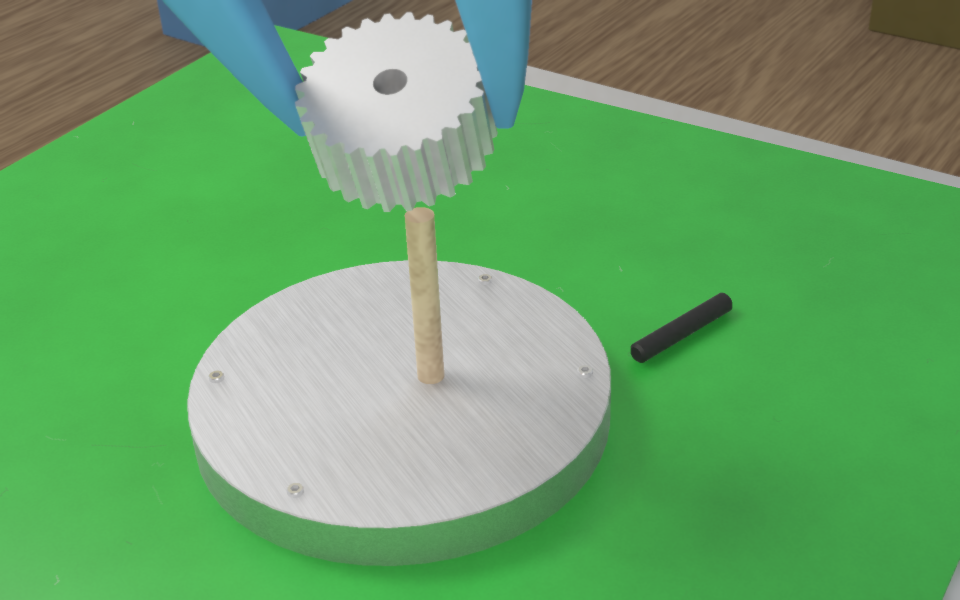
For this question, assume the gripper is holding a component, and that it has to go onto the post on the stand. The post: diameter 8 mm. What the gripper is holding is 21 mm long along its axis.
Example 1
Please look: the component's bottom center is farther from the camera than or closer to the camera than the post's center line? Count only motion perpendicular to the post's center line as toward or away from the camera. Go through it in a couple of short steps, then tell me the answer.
Bottom at (405, 139), post at (419, 215)
Gap along the axis ≈ 24.5 mm
Pushed straight on, it lands at (411, 219)
Its miss has a component of 4.2 px closer to the camera
Scale that way ≈ 1.93 px/mm
Offset = 4.2 / 1.93 = 2.2 mm
Answer: Closer
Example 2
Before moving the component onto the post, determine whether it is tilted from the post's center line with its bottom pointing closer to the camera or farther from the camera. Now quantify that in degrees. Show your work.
If it were straight, the component would be seen about 62° from end-on
It's seen about 43° from end-on
Its back end leans 62 - 43 = 19° closer to the camera, so its bottom points farther from the camera
Answer: 19° farther
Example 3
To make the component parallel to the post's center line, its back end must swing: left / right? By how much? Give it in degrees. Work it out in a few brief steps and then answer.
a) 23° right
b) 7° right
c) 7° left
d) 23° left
Bottom at (405, 139)
20 mm back along its center line: (391, 85)
If it were straight, that would be at (400, 67)
The difference has a component of 10.2 px left
At about 4.03 px/mm, that's 10.2 / 4.03 = 2.5 mm
Its back end leans asin(2.5 / 20) = 7° that way, so its bottom points right
Answer: b
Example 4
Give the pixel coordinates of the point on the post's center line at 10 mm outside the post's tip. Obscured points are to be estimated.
(417, 182)
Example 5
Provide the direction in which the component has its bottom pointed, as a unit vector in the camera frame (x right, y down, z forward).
[0.13, 0.56, 0.82]
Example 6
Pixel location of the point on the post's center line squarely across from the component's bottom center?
(413, 134)
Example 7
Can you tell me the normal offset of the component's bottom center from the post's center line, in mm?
3.1
